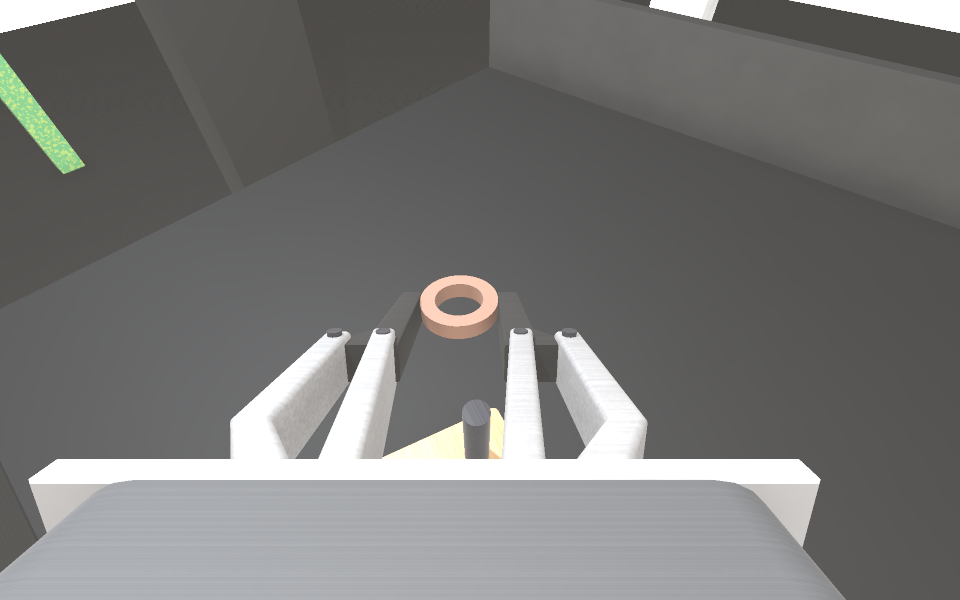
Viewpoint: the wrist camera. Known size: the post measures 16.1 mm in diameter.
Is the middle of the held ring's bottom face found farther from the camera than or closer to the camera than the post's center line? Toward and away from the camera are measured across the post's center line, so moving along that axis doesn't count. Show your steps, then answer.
Leading end at [459, 312], post at [476, 412]
Gap along the axis ≈ 82.4 mm
Pushed straight on, it lands at [464, 404]
Its miss has a component of 8.2 px farther from the camera
Scale that way ≈ 1.63 px/mm
Offset = 8.2 / 1.63 = 5.0 mm
Answer: farther
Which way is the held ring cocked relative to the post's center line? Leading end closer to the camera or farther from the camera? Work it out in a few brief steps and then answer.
If it were straight, the held ring would be seen about 39° from end-on
It's seen about 48° from end-on
Its tail end leans 48 - 39 = 9° farther from the camera, so its leading end points closer to the camera
Answer: closer
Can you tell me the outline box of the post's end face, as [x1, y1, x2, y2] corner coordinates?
[461, 399, 490, 426]
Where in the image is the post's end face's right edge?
[490, 411]
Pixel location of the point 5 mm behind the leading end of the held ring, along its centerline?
[459, 303]
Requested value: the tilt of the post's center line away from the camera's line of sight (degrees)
27
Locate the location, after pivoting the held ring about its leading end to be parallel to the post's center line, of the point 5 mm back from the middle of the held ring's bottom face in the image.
[459, 304]
